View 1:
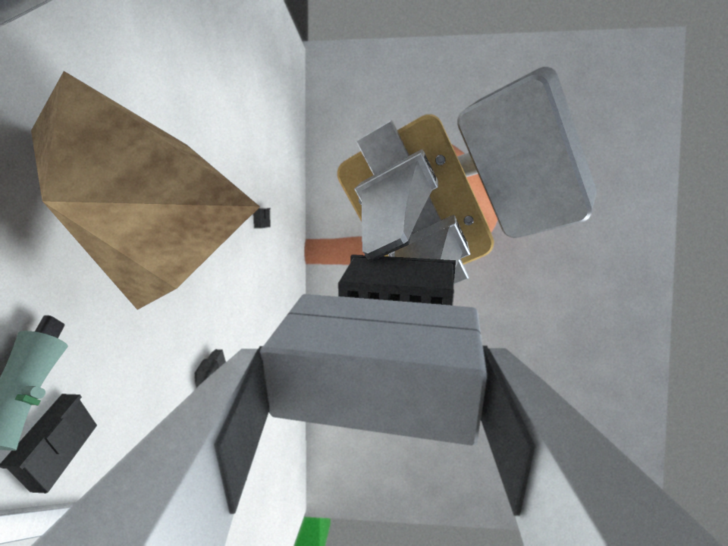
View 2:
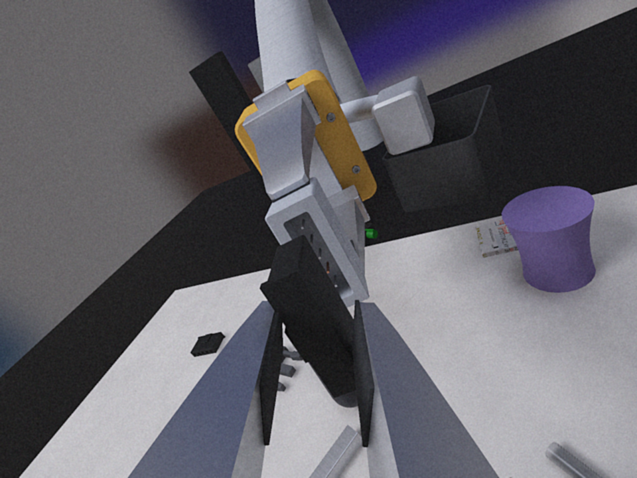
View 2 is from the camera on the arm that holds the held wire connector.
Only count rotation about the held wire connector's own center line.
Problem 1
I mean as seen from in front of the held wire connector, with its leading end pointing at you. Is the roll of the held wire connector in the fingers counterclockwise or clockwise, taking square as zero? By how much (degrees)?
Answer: Clockwise, 28°
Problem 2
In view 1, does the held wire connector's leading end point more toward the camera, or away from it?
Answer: Toward
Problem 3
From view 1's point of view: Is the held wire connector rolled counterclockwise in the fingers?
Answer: No
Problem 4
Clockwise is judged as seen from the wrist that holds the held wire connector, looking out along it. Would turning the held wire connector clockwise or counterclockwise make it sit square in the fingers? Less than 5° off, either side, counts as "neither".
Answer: Clockwise
